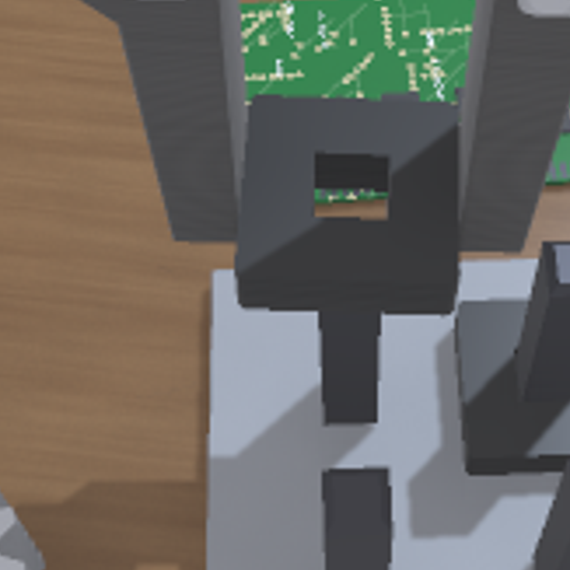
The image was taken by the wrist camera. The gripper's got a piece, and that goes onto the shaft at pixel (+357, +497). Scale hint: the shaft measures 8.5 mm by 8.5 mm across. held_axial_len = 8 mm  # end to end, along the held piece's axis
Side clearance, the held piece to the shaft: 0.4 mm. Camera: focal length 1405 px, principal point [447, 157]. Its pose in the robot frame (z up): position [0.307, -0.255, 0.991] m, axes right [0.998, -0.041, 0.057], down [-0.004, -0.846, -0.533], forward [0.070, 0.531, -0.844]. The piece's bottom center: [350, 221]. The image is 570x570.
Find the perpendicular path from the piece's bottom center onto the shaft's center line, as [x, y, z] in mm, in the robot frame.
[0.7, -32.6, 0.0]

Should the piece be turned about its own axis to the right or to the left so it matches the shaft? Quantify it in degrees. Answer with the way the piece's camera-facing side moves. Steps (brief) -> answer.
Across its bottom, its midline runs from [245, 217] to [454, 224]
Matched to the shaft, that would run from [244, 223] to [454, 218]
So it's rolled about 4° to the left
=> 4° right

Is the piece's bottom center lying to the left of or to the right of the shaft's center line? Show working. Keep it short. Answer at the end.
Bottom at [350, 221], shaft at [357, 497]
Gap along the axis ≈ 11.3 mm
Pushed straight on, it lands at [350, 262]
Its miss has a component of 6.9 px to the left
Scale that way ≈ 7.78 px/mm
Offset = 6.9 / 7.78 = 0.9 mm
=> Left

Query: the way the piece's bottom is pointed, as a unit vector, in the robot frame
[-0.02, -0.04, -1.00]

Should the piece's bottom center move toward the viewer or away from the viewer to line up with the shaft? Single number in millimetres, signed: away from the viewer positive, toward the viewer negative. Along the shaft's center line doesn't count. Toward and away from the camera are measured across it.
-32.6

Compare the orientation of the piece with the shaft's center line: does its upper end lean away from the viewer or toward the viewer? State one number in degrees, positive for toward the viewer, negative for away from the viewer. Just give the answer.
-2

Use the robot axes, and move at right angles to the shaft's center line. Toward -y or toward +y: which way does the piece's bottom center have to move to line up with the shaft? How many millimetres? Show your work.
Move to the right ≈ 0.9 mm, along [1.00, -0.01, 0.00]
Move away from the viewer ≈ -32.6 mm, along [0.01, 1.00, 0.00]
y: 0.9 × -0.01 + -32.6 × 1.0 = -32.6 mm
=> 32.6 mm -y
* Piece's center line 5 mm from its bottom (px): [350, 200]
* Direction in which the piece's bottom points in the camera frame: [-0.07, 0.57, 0.82]
